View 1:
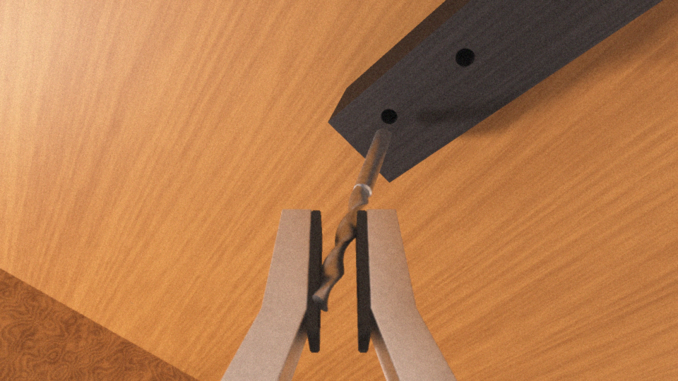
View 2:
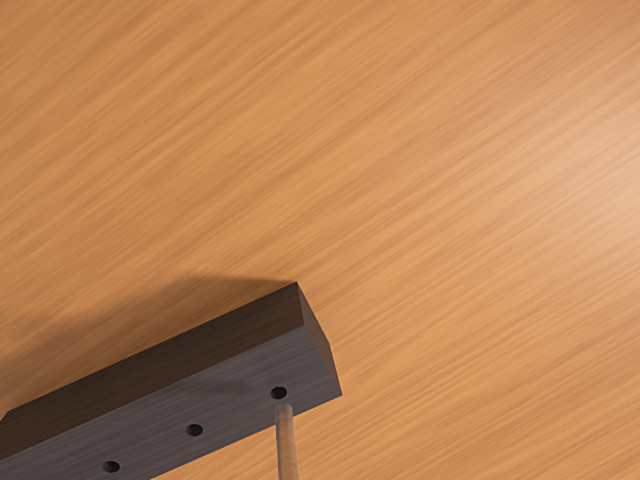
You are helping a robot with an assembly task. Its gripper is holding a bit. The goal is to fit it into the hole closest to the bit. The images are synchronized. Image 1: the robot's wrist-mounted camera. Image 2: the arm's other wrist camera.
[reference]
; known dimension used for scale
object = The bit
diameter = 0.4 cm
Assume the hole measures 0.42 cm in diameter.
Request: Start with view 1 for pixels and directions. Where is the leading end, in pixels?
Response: (383, 134)

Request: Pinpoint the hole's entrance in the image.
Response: (389, 116)

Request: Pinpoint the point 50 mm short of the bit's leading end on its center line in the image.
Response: (326, 286)

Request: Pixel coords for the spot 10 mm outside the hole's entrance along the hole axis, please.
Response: (382, 136)

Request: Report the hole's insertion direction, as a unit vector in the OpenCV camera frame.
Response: [0.24, -0.58, 0.78]

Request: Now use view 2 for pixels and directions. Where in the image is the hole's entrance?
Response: (278, 393)

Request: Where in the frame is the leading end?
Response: (283, 408)

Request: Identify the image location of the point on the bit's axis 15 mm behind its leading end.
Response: (288, 468)

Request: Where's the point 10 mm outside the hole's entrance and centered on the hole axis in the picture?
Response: (280, 426)

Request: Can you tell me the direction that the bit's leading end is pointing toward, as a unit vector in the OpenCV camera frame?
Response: [-0.15, -0.37, 0.91]

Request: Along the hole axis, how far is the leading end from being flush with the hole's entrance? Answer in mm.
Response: 6.5 mm

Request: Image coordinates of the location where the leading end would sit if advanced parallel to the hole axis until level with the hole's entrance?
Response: (281, 388)

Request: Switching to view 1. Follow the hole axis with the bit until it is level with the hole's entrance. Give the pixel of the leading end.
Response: (387, 122)

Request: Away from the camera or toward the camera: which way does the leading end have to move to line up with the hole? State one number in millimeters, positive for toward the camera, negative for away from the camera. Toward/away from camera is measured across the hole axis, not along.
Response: 1.7

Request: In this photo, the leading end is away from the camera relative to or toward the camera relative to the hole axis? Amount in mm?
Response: Away, 1.7 mm

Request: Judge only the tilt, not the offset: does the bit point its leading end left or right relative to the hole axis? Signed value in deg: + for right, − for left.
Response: 1
